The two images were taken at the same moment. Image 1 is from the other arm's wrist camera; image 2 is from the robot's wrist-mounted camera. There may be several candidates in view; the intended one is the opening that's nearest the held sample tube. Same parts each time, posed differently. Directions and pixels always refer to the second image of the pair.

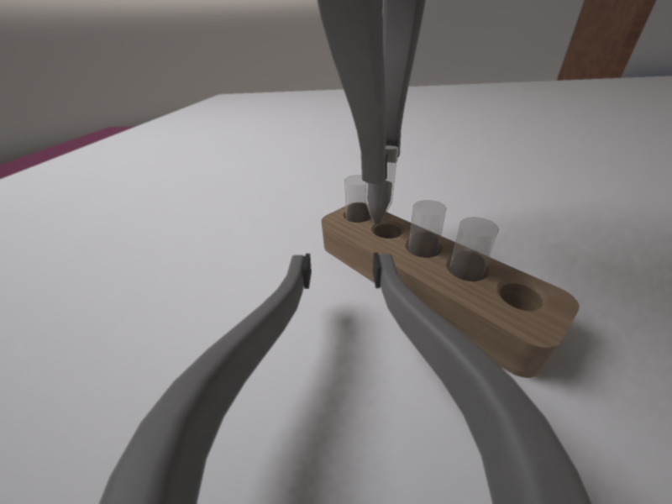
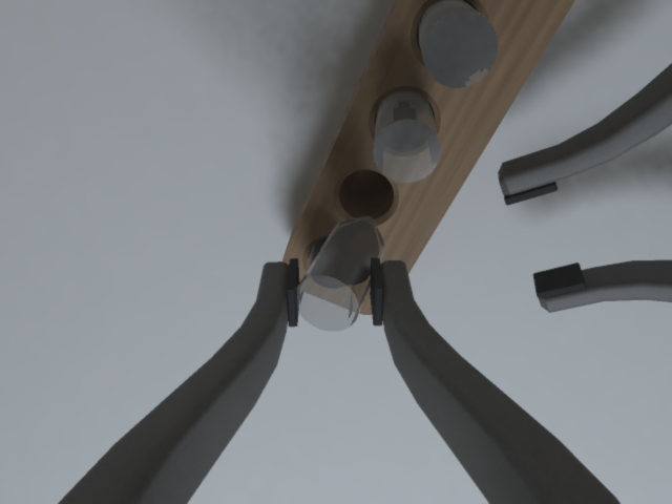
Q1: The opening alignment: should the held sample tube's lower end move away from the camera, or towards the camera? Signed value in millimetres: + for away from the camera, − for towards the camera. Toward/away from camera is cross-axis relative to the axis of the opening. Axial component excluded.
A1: -7

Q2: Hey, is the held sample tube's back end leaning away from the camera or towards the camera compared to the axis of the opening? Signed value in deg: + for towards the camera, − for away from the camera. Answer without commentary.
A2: -1
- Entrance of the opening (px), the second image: [366, 197]
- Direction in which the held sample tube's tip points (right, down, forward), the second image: [0.28, -0.49, 0.83]

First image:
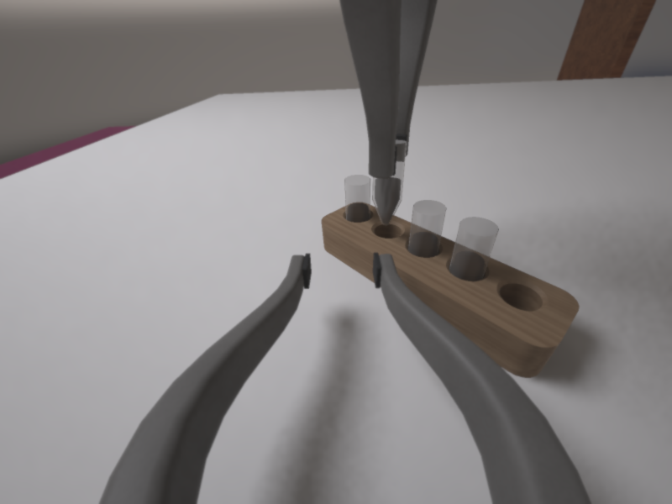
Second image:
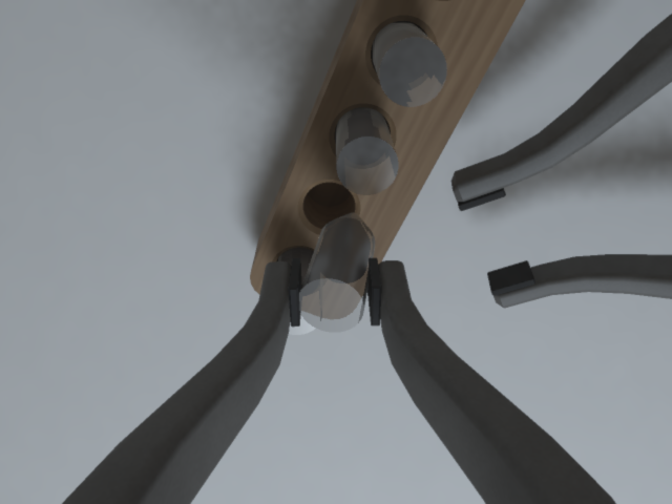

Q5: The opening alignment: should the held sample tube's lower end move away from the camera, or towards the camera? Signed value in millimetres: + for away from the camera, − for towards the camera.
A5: 0

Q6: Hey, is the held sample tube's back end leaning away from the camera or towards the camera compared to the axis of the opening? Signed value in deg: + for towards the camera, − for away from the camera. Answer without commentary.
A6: -2
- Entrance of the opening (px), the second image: [329, 208]
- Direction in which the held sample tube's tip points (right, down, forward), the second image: [0.15, -0.53, 0.84]

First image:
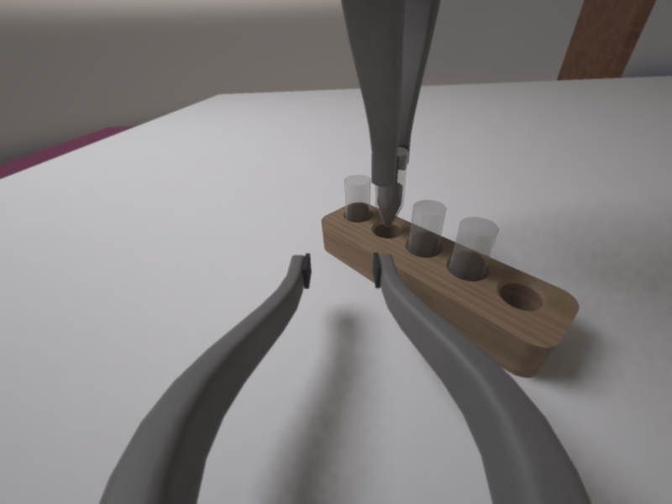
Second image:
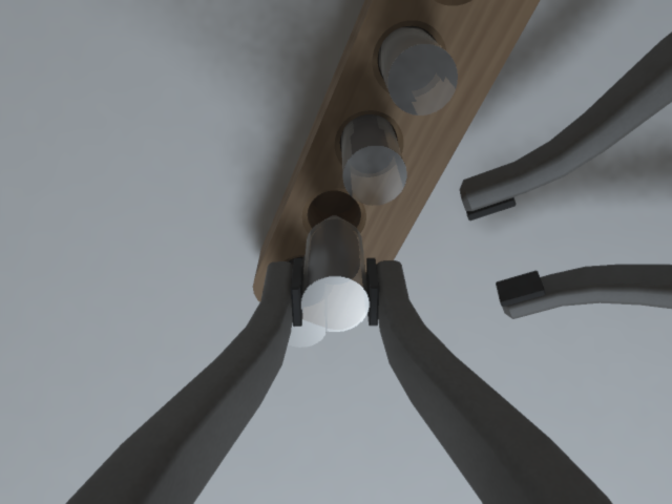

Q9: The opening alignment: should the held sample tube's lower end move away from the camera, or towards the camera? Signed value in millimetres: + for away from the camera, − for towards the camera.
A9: 0

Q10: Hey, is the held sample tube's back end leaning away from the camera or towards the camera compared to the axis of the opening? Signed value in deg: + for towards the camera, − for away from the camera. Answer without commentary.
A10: 0
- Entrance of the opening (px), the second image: [334, 217]
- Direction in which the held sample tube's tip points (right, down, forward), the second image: [-0.01, -0.50, 0.87]

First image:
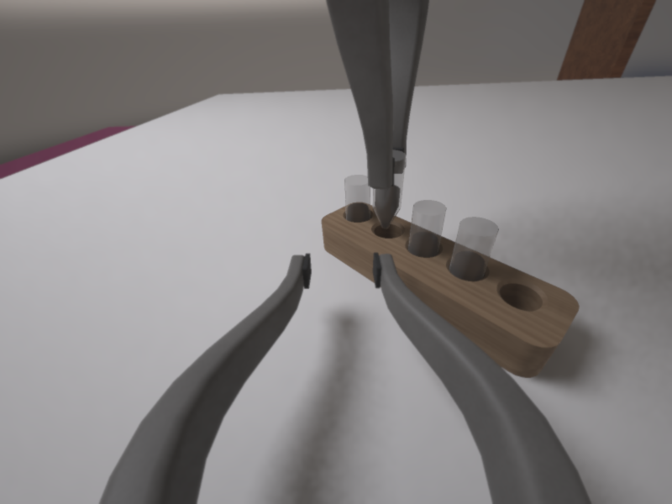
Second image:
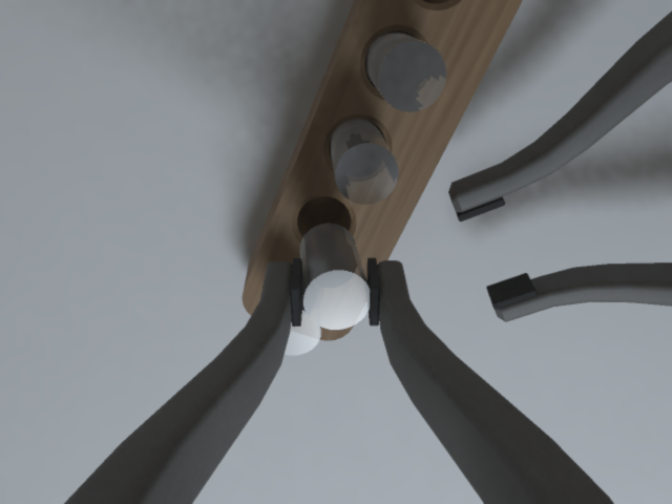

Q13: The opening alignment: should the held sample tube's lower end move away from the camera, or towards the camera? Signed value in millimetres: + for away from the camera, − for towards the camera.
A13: -2

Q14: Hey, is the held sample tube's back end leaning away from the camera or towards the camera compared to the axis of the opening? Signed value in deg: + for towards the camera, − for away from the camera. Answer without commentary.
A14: 1
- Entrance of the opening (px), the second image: [324, 223]
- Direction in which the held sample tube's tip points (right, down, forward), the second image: [-0.09, -0.41, 0.91]
